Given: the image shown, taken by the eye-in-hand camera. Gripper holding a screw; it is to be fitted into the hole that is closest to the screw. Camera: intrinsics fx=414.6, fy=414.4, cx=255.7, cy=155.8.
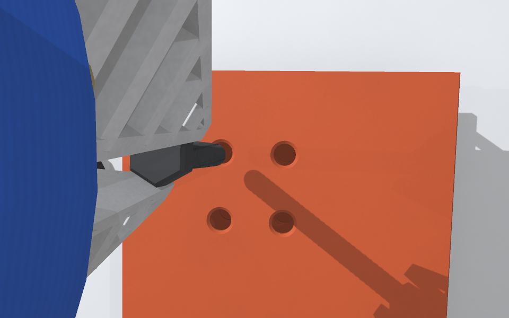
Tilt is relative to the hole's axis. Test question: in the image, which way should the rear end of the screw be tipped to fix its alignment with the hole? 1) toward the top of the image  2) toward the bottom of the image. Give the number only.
2
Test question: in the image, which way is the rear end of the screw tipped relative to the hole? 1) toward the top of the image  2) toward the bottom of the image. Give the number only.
1
